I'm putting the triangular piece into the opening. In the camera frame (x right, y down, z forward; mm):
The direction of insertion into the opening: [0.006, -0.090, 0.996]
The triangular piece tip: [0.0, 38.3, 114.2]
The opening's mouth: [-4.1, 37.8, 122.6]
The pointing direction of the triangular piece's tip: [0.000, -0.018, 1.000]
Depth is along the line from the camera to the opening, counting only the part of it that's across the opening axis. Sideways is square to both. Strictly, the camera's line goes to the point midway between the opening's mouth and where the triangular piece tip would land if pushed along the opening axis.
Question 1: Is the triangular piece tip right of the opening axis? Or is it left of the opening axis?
right

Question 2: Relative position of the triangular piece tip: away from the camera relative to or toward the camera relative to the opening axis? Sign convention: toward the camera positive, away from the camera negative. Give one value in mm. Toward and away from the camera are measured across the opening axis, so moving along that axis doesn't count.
+0.4

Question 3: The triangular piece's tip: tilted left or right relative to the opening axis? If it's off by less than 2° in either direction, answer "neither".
neither

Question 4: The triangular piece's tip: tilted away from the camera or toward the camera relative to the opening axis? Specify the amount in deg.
away, 4°
